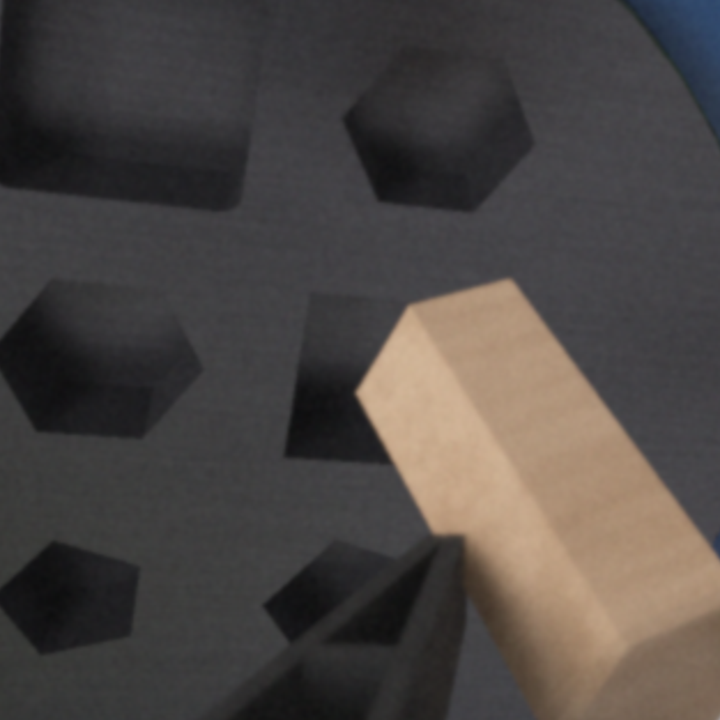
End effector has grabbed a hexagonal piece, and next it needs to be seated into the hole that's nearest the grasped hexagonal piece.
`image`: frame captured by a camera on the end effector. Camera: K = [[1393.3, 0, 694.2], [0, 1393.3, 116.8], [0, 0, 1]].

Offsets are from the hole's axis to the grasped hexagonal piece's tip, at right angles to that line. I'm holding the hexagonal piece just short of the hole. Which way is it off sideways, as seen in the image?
Left.
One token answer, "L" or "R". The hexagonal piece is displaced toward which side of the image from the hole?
L
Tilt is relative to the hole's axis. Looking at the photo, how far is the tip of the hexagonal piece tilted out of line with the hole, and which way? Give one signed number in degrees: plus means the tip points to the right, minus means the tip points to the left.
-17°
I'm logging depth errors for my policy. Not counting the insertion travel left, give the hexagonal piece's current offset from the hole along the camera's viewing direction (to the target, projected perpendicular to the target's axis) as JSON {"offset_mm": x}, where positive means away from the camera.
{"offset_mm": 8.5}
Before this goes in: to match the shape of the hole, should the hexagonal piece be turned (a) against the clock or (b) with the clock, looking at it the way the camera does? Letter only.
b
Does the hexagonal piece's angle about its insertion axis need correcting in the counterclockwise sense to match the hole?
No.
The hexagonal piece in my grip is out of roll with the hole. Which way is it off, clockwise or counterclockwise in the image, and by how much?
Counterclockwise, by 11°.
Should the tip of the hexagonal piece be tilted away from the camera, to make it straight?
Yes
